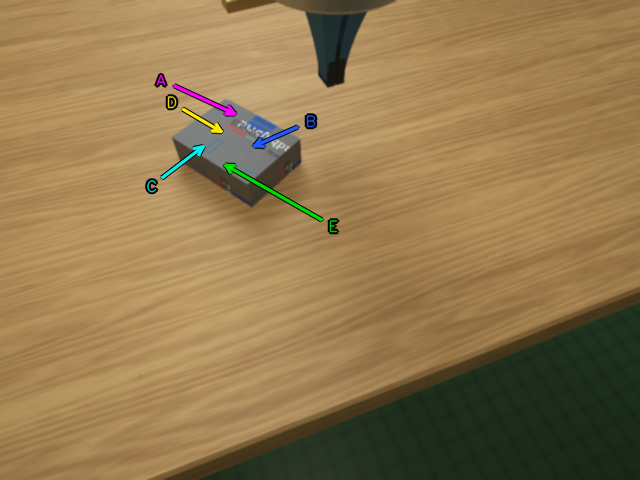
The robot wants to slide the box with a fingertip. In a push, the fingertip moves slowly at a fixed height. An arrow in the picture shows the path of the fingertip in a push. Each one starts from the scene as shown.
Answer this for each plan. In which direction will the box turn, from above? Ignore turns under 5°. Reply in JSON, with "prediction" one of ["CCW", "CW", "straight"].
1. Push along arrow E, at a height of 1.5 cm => {"prediction": "CW"}
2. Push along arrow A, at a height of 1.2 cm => {"prediction": "CW"}
